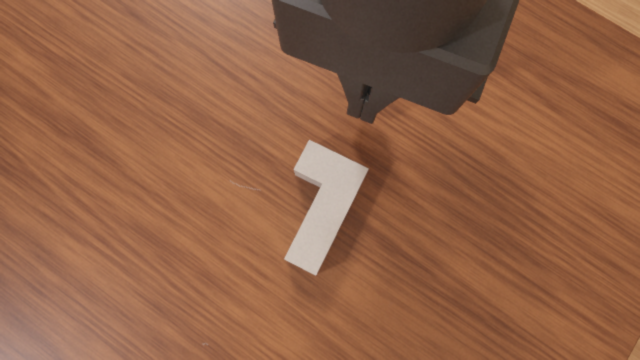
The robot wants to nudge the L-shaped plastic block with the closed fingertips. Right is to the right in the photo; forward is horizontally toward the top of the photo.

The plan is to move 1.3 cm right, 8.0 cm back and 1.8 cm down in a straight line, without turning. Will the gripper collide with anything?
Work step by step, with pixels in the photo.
Path of the gripper's tip: [363, 109] to [381, 230]
Height above the table: 1.3 cm to -0.5 cm
After 3.6 cm, a finger hits the L-shaped plastic block at [355, 162].
Answer: Yes.
